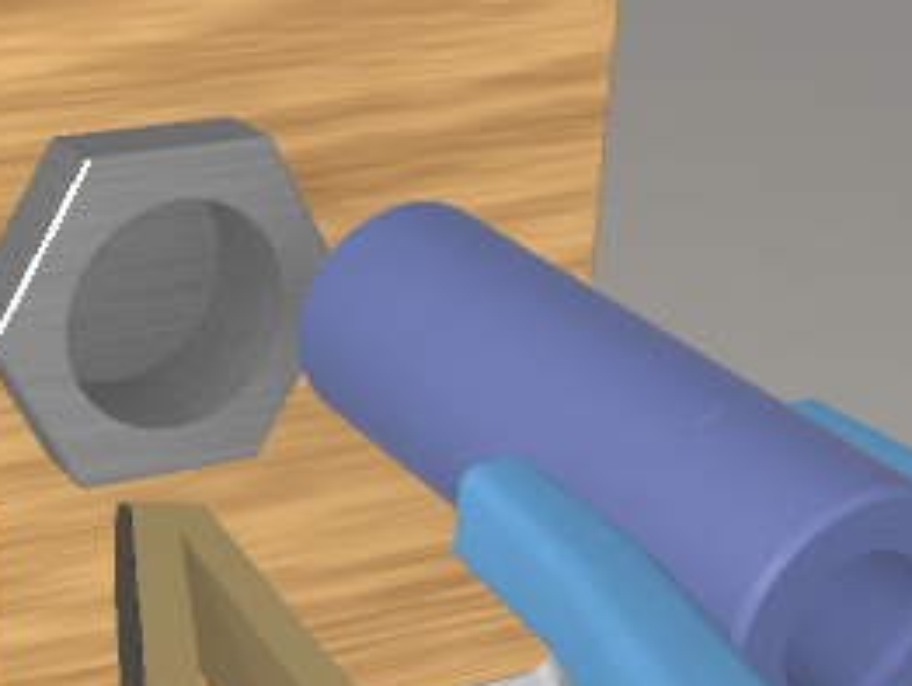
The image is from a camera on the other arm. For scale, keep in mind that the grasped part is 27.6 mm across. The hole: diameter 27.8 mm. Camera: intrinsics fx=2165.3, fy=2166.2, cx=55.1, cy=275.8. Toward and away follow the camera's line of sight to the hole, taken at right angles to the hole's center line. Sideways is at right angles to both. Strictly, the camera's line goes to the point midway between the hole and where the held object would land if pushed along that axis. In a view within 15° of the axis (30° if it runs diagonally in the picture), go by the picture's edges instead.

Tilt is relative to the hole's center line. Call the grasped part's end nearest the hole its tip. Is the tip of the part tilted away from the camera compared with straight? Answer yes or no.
no
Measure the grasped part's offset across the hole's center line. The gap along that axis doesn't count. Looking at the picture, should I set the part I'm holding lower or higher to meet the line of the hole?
lower
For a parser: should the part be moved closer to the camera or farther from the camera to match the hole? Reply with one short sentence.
It should be moved closer to the camera.
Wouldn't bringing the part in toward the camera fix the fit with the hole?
Yes
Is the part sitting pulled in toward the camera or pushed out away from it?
Pushed out away from the camera, 21.4 mm.
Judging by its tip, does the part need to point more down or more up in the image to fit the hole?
down
